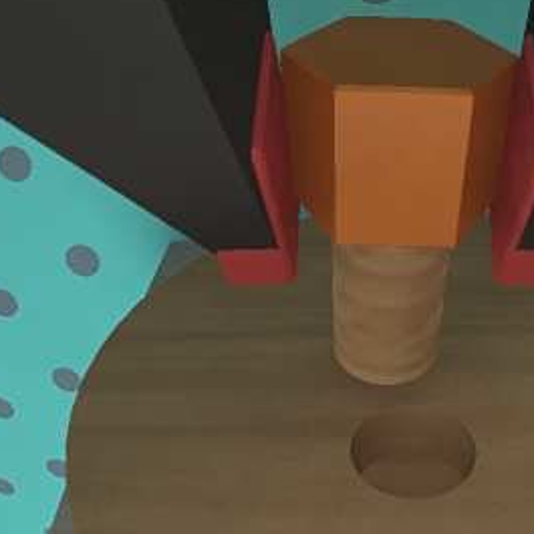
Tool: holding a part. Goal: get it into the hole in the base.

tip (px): (385, 345)
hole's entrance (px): (413, 449)
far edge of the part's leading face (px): (387, 310)
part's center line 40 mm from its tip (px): (397, 115)
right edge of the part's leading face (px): (437, 348)
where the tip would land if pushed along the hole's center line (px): (385, 364)

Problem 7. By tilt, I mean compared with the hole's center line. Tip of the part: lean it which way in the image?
Right

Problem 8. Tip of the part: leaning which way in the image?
Left

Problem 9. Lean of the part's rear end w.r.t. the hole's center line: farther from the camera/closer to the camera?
closer

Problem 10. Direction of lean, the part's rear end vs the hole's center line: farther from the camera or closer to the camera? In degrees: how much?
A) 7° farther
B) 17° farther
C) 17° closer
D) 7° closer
D

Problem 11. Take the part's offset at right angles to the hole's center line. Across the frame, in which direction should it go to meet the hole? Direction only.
right

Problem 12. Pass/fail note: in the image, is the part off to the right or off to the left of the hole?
Off to the left

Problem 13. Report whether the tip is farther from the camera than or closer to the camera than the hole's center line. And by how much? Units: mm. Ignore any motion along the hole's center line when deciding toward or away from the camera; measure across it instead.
farther, 18.5 mm

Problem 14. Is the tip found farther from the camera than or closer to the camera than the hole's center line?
farther
